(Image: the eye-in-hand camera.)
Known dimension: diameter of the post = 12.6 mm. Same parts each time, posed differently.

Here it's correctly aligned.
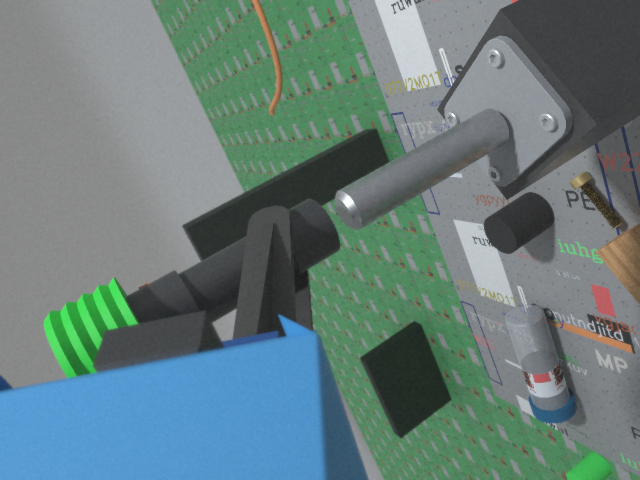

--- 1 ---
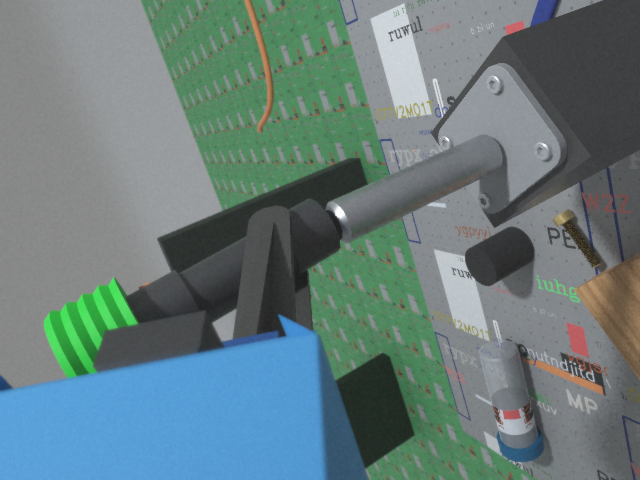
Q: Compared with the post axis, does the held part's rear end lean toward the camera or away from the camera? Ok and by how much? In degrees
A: away, 3 degrees
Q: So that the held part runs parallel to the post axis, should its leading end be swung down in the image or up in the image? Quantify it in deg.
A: down, 5 degrees
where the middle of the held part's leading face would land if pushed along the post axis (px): (329, 222)

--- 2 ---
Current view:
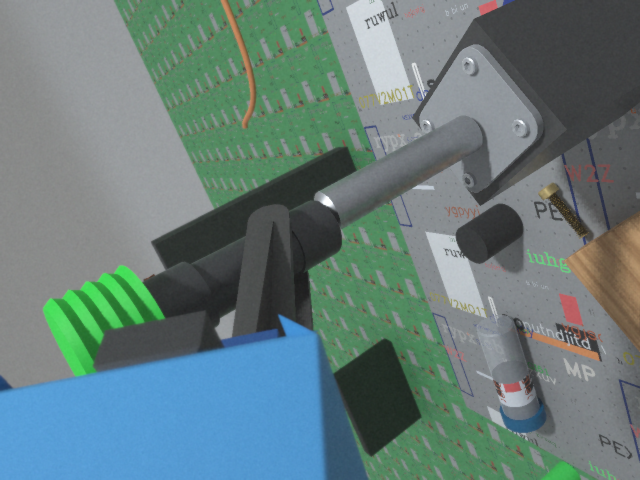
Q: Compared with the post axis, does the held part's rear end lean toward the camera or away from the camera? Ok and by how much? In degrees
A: toward, 10 degrees
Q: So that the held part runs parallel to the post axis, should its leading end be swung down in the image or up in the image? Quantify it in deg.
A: up, 1 degree
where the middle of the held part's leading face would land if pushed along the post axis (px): (327, 224)

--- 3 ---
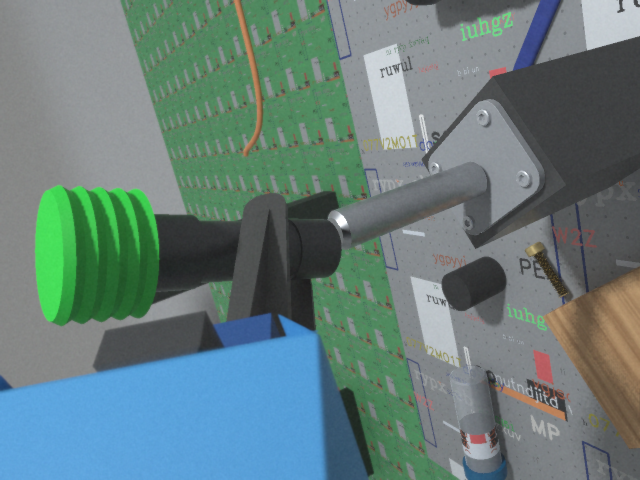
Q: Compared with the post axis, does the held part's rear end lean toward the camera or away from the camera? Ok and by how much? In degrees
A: toward, 14 degrees
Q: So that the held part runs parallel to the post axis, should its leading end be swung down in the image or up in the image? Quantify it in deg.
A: up, 16 degrees
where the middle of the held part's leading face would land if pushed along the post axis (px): (346, 239)

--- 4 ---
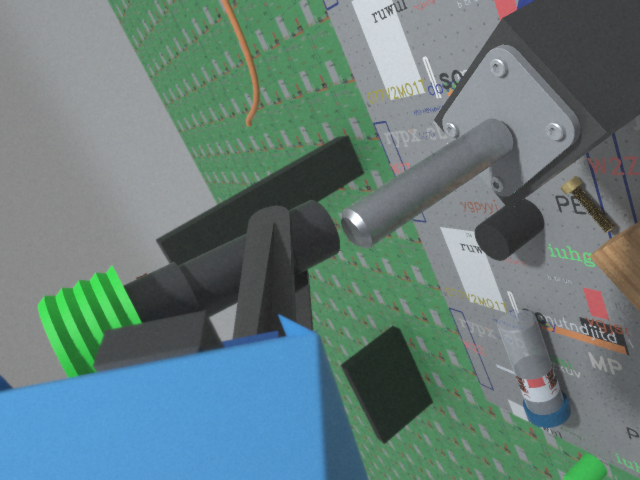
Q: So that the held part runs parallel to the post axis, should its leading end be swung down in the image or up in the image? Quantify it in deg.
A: up, 6 degrees
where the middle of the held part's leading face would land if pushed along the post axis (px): (334, 220)

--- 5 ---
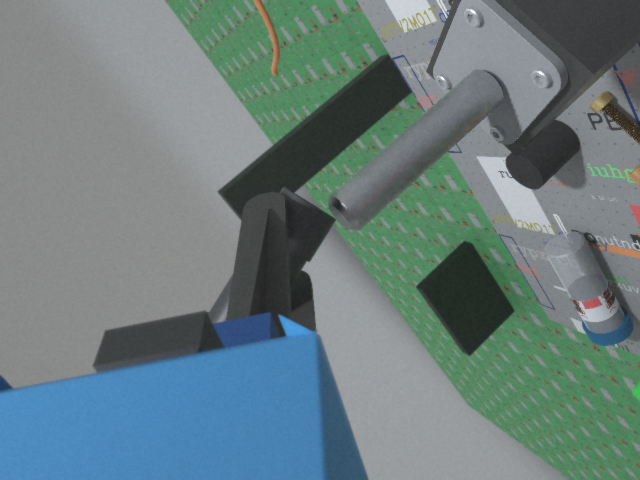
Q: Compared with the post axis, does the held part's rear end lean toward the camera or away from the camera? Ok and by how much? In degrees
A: away, 12 degrees
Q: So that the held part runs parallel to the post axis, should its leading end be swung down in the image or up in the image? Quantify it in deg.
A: down, 17 degrees
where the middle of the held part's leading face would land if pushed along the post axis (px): (320, 194)
